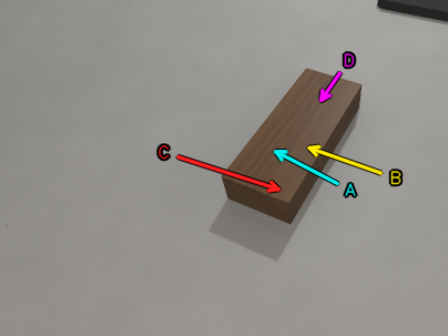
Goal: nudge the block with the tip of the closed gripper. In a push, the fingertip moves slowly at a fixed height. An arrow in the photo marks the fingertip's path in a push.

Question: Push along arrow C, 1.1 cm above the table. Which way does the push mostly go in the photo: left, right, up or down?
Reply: right

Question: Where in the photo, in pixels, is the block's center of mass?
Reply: (299, 137)

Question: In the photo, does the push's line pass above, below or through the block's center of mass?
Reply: Below it

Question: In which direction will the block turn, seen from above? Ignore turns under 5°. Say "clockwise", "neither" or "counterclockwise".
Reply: counterclockwise
